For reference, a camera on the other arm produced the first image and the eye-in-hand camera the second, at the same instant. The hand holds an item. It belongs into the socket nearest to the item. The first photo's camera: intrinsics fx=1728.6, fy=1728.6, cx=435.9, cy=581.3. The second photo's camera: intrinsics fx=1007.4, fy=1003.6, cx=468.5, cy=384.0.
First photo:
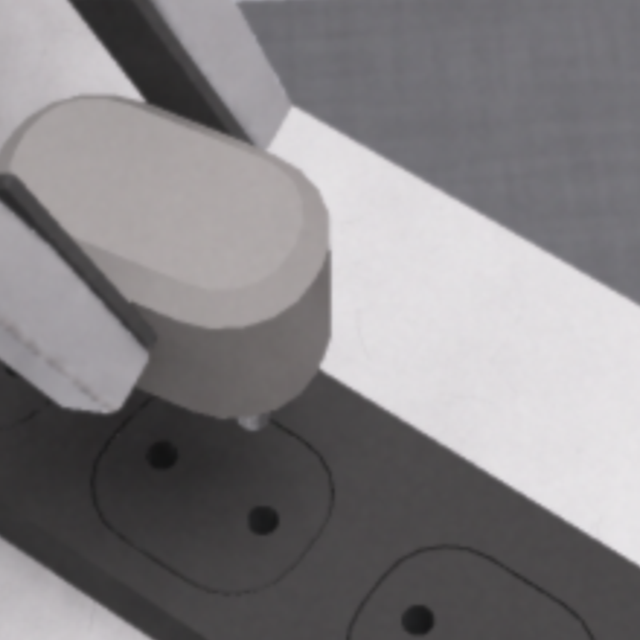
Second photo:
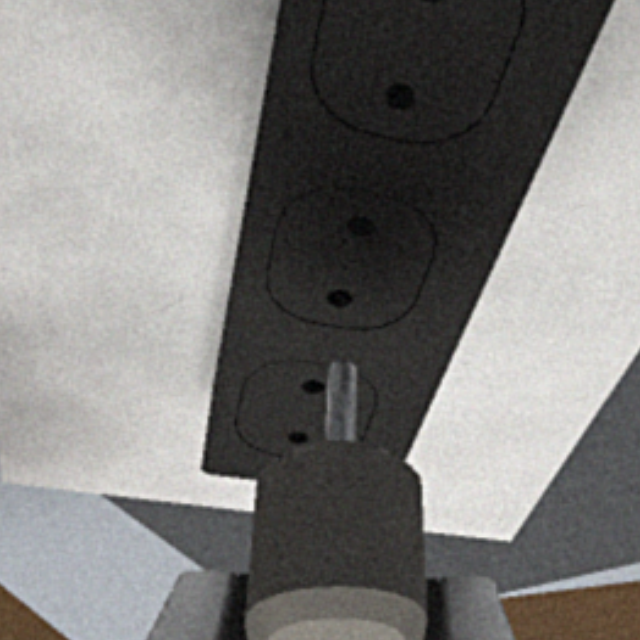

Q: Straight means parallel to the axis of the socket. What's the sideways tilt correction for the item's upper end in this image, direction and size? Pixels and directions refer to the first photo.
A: Left, 3°
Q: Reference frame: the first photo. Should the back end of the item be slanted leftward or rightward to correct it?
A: It should be slanted leftward.
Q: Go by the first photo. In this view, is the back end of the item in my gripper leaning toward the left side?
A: No
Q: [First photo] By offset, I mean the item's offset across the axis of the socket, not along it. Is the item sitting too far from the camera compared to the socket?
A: No
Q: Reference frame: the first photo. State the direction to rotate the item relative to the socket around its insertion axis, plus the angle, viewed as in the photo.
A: clockwise, 11°
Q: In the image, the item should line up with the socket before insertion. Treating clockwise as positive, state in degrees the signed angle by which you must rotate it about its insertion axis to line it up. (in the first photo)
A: +11°
